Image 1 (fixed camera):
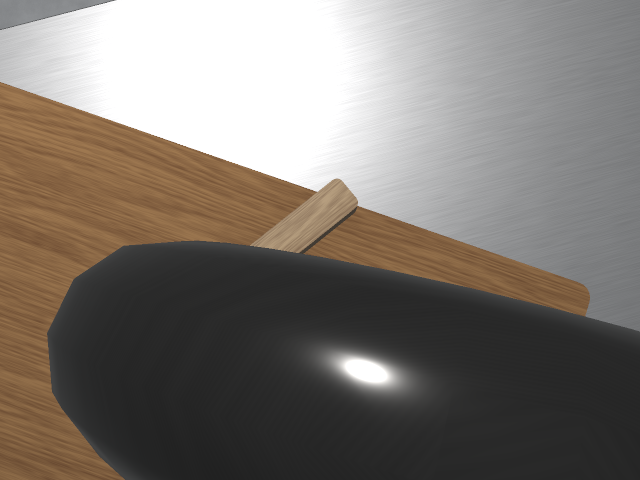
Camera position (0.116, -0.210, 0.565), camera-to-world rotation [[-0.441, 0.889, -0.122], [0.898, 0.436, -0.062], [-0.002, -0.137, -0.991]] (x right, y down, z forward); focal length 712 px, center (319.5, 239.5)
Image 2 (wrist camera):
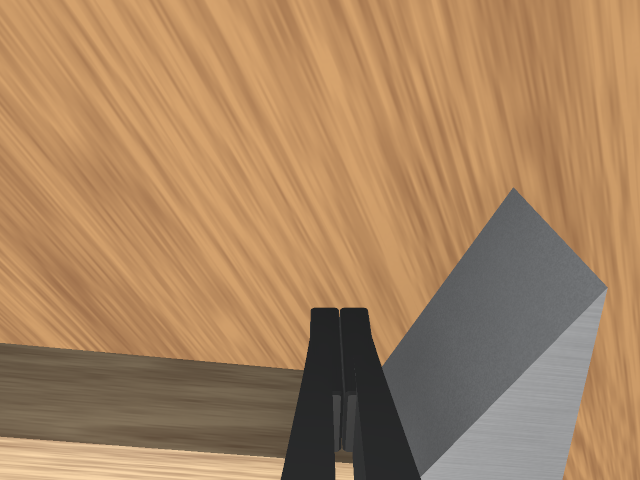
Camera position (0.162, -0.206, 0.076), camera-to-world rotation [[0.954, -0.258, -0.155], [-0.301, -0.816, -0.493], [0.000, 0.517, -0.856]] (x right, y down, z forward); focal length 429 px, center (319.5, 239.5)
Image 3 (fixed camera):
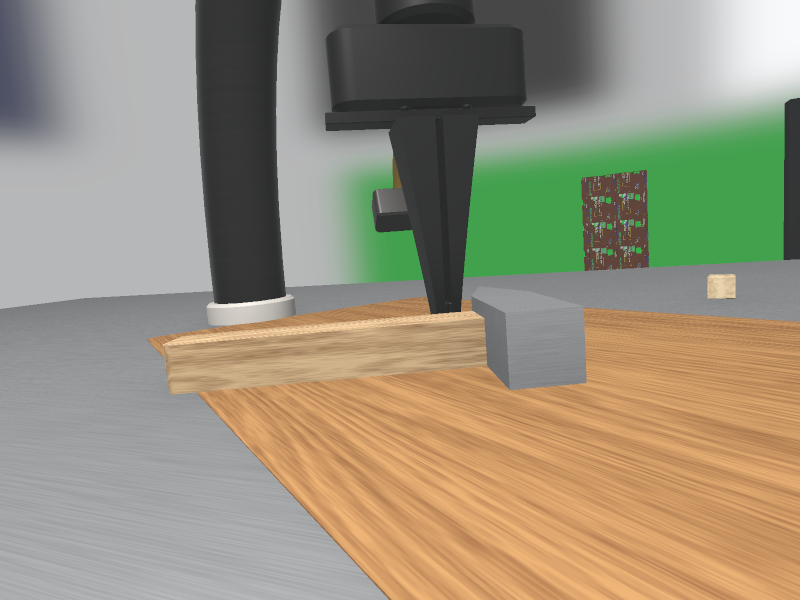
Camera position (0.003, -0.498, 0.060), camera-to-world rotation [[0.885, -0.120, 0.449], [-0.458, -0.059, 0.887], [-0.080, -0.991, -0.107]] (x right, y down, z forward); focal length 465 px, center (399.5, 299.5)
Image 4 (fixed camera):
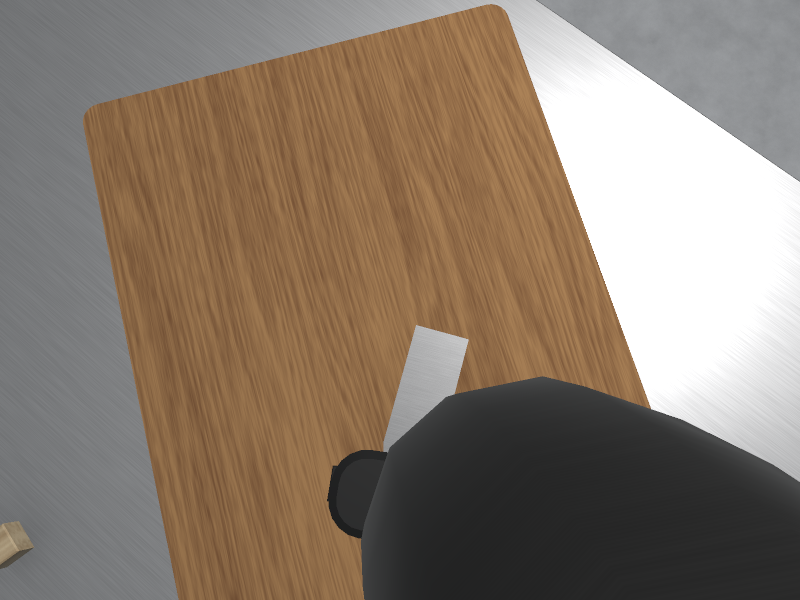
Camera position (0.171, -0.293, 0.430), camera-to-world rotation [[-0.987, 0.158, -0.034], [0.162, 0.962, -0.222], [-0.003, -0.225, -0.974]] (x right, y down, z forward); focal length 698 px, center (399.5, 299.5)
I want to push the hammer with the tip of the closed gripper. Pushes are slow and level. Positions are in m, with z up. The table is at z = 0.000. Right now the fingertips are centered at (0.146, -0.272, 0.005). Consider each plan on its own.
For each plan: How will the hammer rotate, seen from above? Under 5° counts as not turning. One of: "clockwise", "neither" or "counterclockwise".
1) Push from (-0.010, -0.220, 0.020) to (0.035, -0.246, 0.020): neither
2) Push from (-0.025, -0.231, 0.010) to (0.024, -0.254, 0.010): neither
